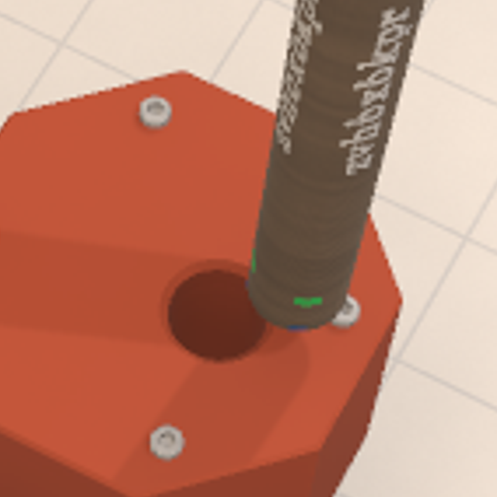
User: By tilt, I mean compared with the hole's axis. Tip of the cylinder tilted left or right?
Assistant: Left

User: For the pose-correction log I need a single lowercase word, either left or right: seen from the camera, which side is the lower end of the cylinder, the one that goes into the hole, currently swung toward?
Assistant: left

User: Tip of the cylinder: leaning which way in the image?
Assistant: Left

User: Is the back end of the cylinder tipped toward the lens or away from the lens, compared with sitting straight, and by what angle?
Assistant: Away from the lens, 1.9°

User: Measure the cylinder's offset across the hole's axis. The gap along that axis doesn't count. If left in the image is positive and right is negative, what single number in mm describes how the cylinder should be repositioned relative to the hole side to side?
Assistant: +9.9 mm

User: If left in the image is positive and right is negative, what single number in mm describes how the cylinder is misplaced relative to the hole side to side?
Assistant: -9.9 mm
